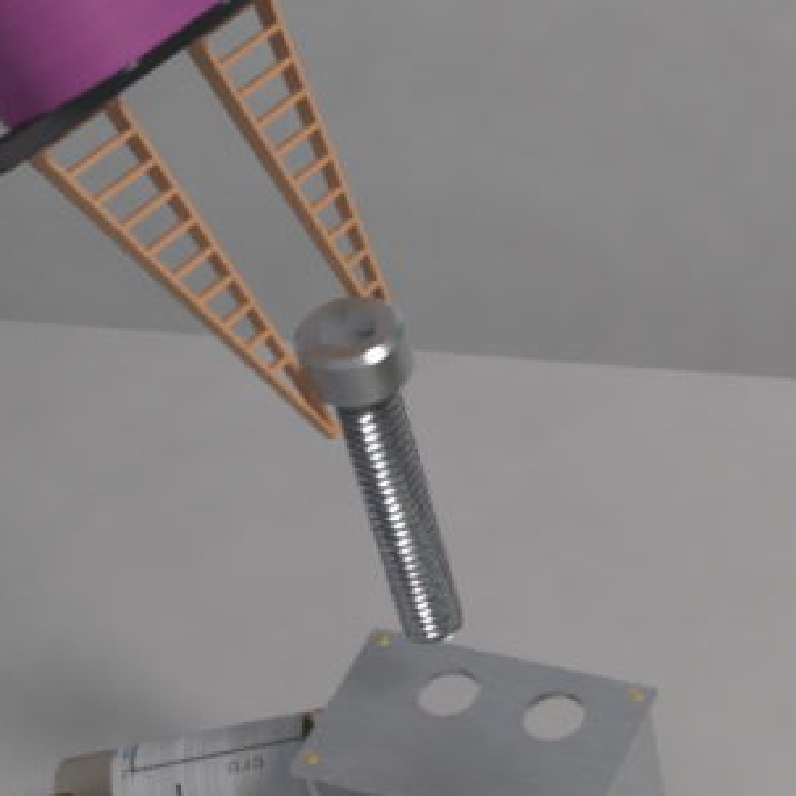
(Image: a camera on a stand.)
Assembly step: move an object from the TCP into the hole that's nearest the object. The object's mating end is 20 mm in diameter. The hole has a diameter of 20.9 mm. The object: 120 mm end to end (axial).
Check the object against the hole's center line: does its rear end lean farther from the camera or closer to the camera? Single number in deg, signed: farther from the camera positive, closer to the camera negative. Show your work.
If it were straight, the object would be seen about 44° from end-on
It's seen about 45° from end-on
Its rear end leans 45 - 44 = 1° farther from the camera, so its leading end points closer to the camera
So: 1
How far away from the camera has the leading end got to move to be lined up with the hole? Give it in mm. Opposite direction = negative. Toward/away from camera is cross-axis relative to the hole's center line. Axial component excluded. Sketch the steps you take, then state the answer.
Leading end at [433, 625], hole at [448, 691]
Gap along the axis ≈ 36.9 mm
Pushed straight in, it lands at [455, 699]
Its miss has a component of 9.8 px closer to the camera
Scale that way ≈ 2.21 px/mm
Offset = 9.8 / 2.21 = 4.4 mm
So: 4.4
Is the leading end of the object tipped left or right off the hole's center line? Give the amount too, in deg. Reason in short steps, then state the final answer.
Leading end at [433, 625]
50 mm back along its center line: [401, 512]
If it were straight, that would be at [401, 512]
The difference has a component of 0.4 px left
At about 3.36 px/mm, that's 0.4 / 3.36 = 0.1 mm
Its rear end leans asin(0.1 / 50) = 0° that way
So: 0°
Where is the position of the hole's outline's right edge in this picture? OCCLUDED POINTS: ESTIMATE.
[478, 682]
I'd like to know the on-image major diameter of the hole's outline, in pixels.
63
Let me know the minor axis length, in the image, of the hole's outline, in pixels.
46
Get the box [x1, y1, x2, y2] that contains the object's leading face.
[406, 604, 461, 645]
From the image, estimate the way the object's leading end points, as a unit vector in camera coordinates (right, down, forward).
[0.09, 0.64, 0.76]
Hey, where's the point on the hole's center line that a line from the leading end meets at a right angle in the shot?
[426, 616]
